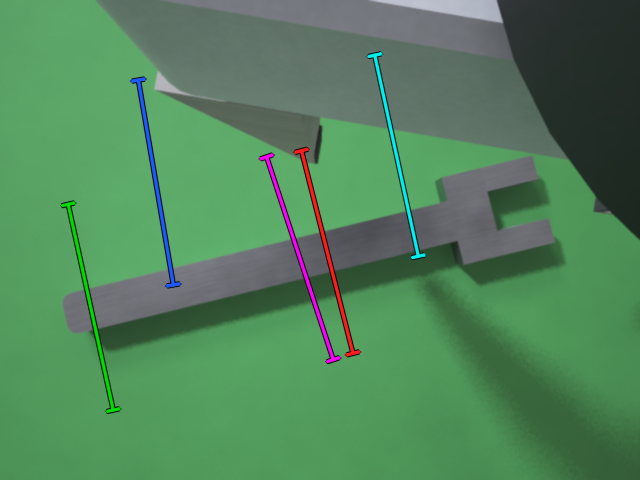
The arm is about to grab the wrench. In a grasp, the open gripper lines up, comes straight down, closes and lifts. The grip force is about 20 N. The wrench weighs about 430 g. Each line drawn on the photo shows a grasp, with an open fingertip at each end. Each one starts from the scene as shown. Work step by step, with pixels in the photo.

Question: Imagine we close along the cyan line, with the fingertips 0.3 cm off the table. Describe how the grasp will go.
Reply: Open fingertips: (374, 55) and (418, 256)
Way in: clear.
The fingers overlap it by 0.8 cm from their tips.
Width at the pads: 2.1 cm
Once gripped, the pads press on it about 15° from head-on.
Weight: about 430 g
Center of mass: (327, 251), 4.3 cm horizontally from the middle of where it's gripped
That's more twist than the pads can resist.
Answer: It swings in the fingers, since they grip too far from its center of mass.

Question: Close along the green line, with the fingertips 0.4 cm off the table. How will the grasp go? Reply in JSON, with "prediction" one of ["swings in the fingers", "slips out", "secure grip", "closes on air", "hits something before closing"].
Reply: Open fingertips: (68, 204) and (113, 410)
Way in: clear.
The fingers overlap it by 0.7 cm from their tips.
Width at the pads: 1.8 cm
Once gripped, the pads press on it head-on.
Weight: about 430 g
Center of mass: (327, 251), 11.6 cm horizontally from the middle of where it's gripped
That's more twist than the pads can resist.
Answer: {"prediction": "swings in the fingers"}

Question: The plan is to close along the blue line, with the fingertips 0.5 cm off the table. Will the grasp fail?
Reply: Open fingertips: (138, 80) and (173, 284)
Way in: a finger hits the wrench at (178, 286).
Answer: Yes
